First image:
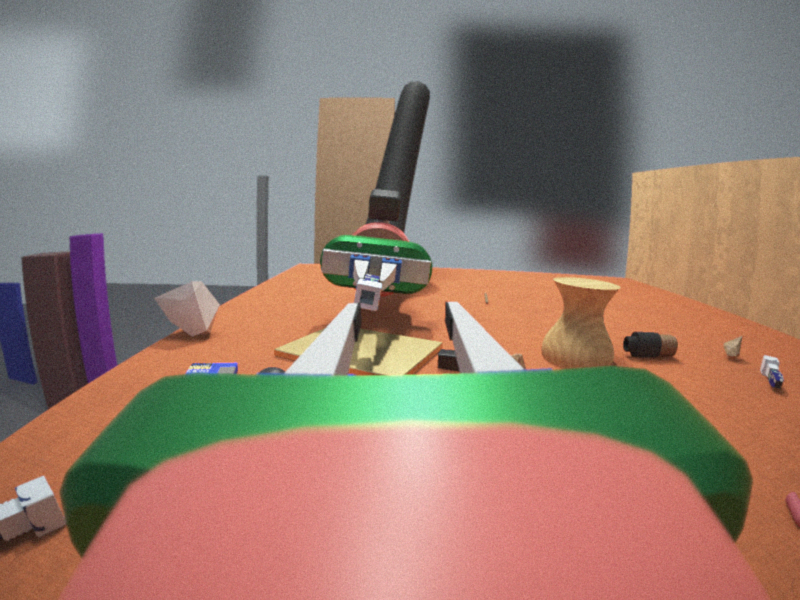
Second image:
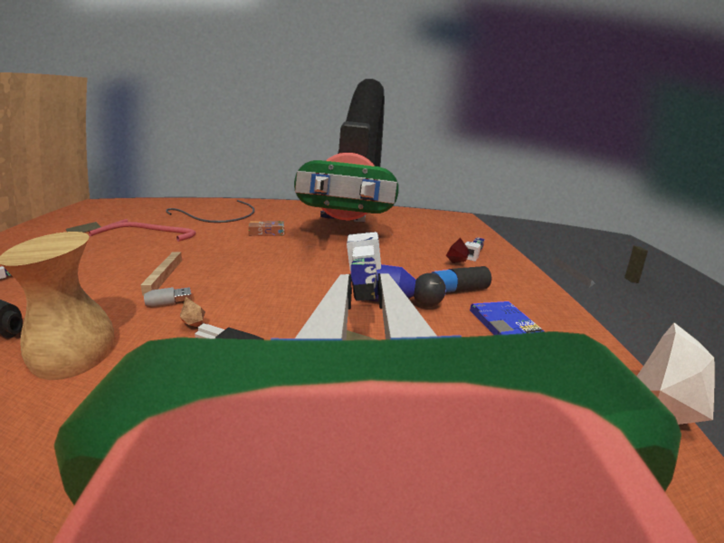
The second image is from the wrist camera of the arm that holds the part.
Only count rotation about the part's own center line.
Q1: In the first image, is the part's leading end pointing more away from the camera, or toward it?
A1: toward

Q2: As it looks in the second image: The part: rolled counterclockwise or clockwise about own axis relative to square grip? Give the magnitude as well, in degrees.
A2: 5° counterclockwise

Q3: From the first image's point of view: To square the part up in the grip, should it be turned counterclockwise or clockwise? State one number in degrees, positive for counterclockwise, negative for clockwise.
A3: 5

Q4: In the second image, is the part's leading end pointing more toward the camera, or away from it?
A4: away
